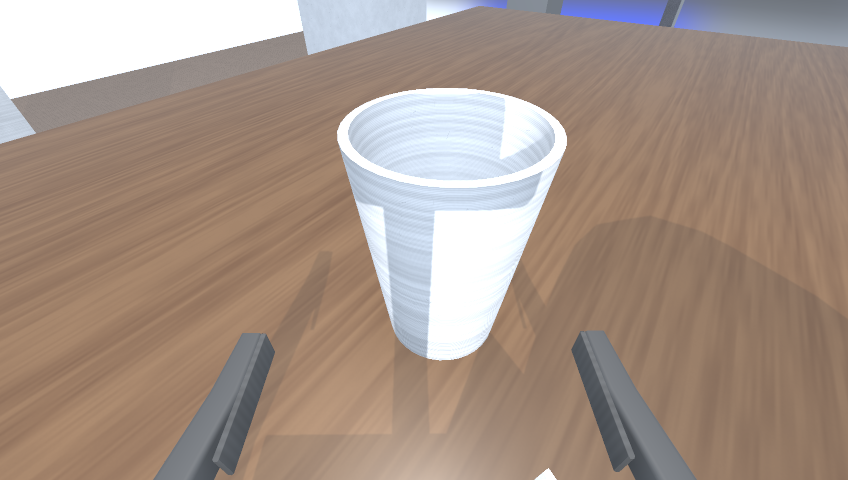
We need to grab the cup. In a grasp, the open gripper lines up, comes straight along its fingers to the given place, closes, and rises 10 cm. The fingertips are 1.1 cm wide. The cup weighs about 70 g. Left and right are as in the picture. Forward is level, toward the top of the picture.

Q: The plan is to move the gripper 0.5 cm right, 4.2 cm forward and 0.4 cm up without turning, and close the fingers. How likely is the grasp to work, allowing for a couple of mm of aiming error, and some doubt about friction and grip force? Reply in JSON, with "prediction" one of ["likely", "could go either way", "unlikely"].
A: {"prediction": "likely"}

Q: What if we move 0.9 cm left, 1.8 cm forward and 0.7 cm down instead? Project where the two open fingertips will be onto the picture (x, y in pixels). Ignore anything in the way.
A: [267, 311] and [531, 309]

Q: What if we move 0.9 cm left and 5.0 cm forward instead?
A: [287, 243] and [519, 241]

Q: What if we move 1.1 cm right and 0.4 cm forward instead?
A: [308, 332] and [605, 330]

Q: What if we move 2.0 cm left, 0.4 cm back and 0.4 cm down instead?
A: [212, 358] and [516, 356]

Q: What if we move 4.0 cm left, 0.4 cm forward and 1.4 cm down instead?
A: [178, 354] and [454, 352]

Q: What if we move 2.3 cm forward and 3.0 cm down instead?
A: [307, 336] and [539, 334]
